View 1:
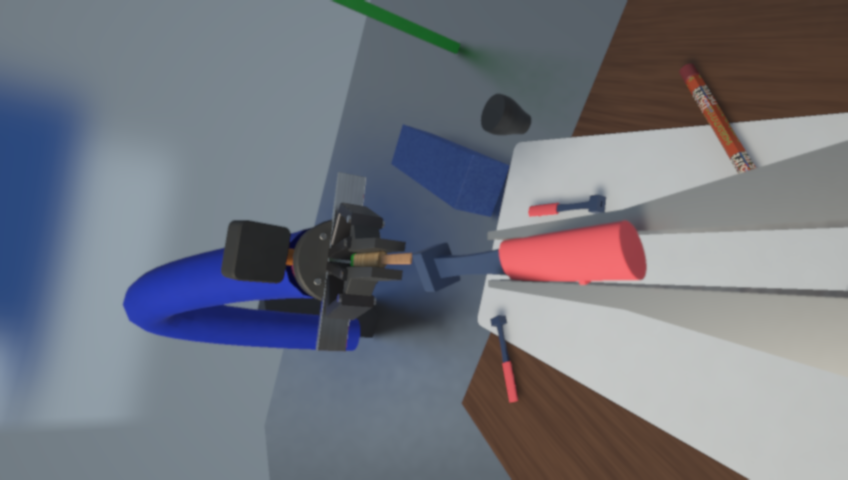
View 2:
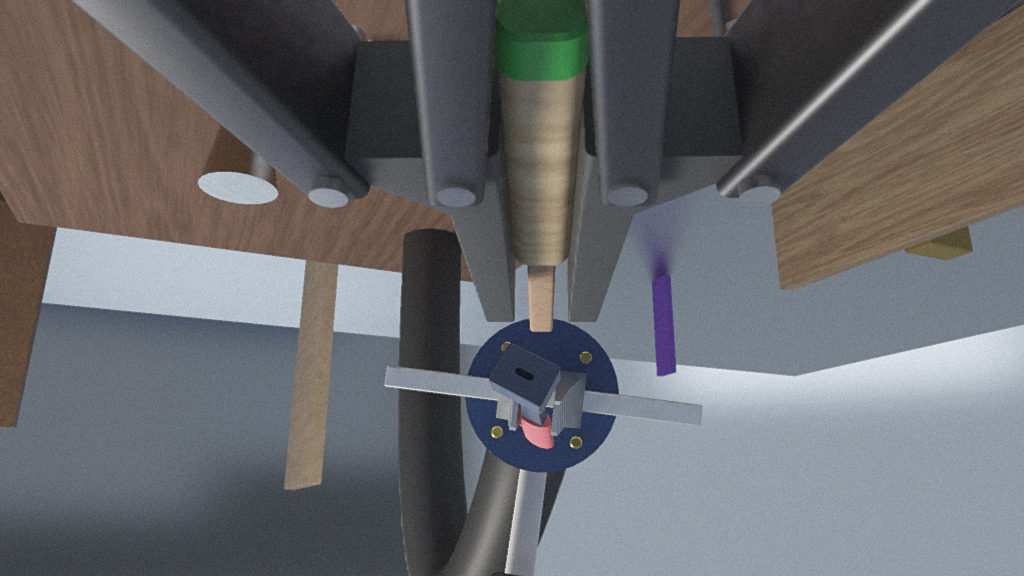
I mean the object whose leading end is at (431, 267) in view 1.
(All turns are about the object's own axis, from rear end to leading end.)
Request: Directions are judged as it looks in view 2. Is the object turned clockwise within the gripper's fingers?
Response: yes
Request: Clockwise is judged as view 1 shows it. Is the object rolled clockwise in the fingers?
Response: no
